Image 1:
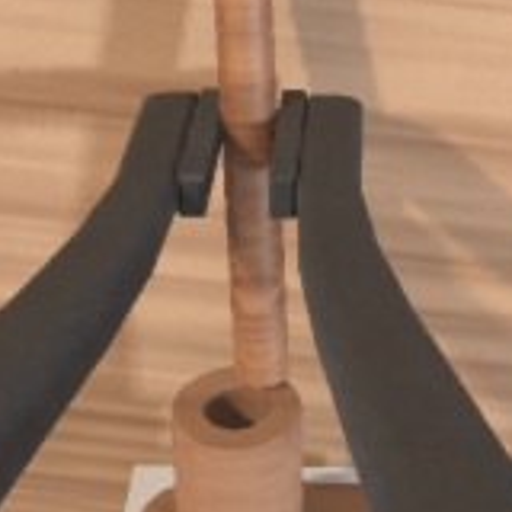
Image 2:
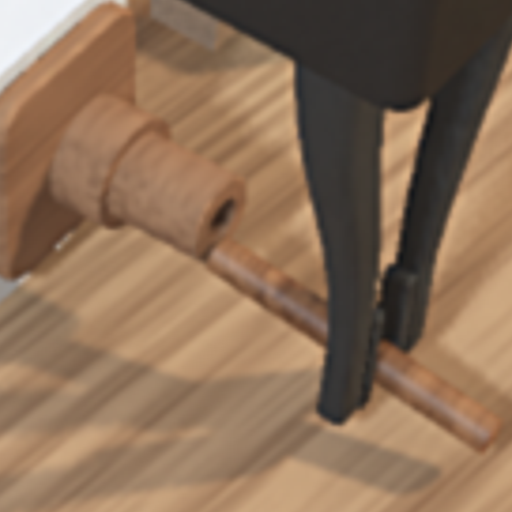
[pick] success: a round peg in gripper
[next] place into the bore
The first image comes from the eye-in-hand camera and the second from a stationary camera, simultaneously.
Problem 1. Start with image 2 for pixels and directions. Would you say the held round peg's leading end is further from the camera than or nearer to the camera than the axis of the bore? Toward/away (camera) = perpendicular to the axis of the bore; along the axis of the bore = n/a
further

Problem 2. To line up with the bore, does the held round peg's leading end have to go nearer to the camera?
yes

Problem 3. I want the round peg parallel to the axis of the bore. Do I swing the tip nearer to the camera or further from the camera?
further

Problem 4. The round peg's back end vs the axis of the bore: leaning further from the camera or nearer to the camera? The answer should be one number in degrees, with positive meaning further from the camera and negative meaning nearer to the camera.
11
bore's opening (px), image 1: (236, 406)
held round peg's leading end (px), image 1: (262, 376)
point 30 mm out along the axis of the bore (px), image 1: (228, 135)
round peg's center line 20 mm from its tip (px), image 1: (252, 183)
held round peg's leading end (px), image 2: (215, 251)
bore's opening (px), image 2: (222, 220)
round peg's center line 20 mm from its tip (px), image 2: (339, 334)
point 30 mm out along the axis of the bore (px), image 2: (411, 320)
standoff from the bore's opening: 0.6 mm
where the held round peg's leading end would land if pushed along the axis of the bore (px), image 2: (211, 249)
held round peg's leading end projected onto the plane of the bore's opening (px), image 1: (262, 381)

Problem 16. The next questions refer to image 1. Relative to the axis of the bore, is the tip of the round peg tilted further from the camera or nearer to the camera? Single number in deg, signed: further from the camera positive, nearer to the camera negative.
-13
